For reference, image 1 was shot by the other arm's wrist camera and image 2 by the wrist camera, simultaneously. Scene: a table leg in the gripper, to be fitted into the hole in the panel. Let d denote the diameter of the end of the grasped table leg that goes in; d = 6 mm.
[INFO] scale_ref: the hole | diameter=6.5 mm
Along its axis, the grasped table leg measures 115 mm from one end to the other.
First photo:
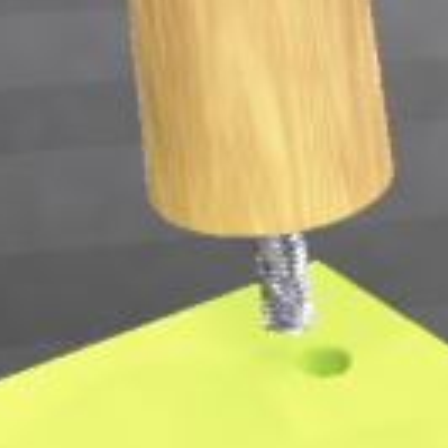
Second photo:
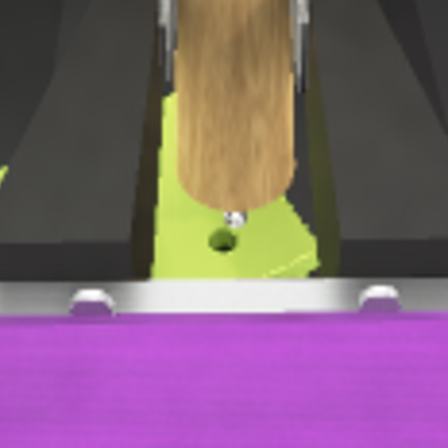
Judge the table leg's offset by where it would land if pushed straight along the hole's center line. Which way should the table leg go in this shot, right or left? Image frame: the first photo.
It should go right.
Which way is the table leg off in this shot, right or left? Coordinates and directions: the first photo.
It's off to the left.
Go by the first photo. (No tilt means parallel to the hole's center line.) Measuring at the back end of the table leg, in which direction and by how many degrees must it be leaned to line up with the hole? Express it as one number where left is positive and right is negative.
-6°
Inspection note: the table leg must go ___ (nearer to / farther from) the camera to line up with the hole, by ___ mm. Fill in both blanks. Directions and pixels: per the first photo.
Nearer to, 3 mm
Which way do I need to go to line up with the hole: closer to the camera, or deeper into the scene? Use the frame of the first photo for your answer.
Closer to the camera.
